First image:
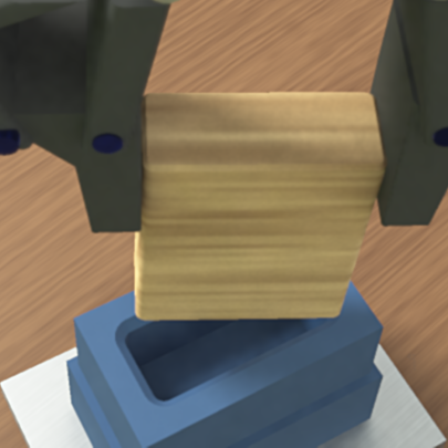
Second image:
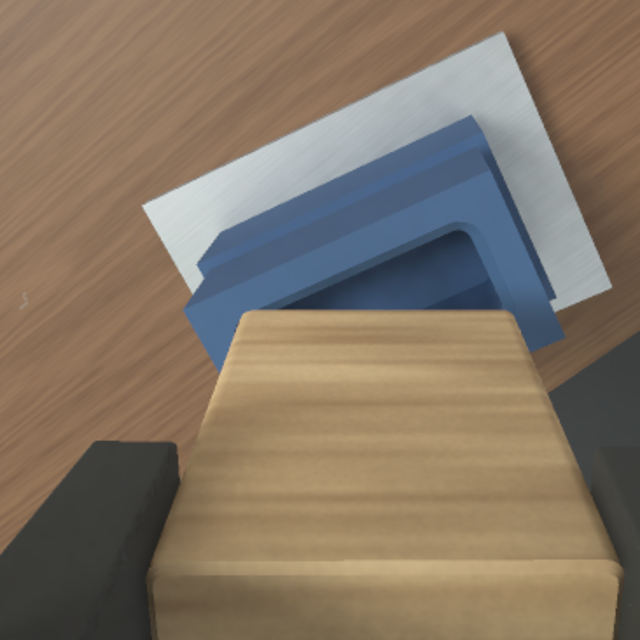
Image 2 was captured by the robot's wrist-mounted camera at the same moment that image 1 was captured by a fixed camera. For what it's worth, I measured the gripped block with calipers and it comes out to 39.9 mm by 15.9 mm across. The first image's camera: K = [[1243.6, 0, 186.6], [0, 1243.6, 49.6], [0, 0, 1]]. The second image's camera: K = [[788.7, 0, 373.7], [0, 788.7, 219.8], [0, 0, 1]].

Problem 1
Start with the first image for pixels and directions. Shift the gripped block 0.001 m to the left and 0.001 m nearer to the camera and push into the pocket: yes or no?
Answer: No. Swing the gripped block's tail end 2 degrees to the left, pivoting on its leading end. Turn it 26 degrees anticlockwise, as seen from its tail end. Then make that move, and push it straight in.
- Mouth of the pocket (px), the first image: (228, 322)
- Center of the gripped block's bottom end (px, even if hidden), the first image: (236, 283)
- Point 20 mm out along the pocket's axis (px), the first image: (233, 272)
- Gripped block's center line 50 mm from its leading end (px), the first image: (261, 136)
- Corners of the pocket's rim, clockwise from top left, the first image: (120, 331), (292, 251), (334, 313), (159, 400)
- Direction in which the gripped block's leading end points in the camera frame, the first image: [-0.05, 0.63, 0.77]
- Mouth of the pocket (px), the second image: (374, 323)
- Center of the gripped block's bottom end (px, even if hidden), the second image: (377, 357)
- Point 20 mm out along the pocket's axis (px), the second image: (370, 380)
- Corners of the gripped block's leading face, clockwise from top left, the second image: (245, 313), (509, 312), (504, 400), (250, 400)
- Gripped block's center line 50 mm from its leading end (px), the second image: (385, 621)
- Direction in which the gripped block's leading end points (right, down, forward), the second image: [-0.01, -0.30, 0.95]
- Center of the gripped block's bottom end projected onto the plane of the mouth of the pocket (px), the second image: (379, 319)
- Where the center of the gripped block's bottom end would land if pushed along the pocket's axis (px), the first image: (232, 319)

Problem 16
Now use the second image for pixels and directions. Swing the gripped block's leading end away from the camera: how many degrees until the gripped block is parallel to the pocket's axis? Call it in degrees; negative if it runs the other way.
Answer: 1

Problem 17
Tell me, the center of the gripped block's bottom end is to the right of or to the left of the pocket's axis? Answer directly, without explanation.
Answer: Right
